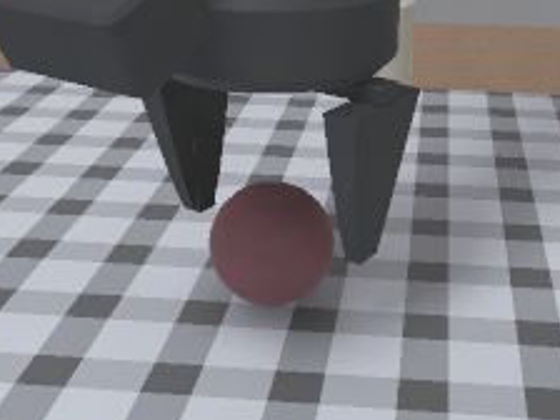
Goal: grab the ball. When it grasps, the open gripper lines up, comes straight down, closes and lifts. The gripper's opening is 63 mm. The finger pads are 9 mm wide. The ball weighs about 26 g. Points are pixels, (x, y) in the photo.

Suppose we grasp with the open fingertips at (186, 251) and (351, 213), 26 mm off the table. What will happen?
It's held firmly, and lifts cleanly.
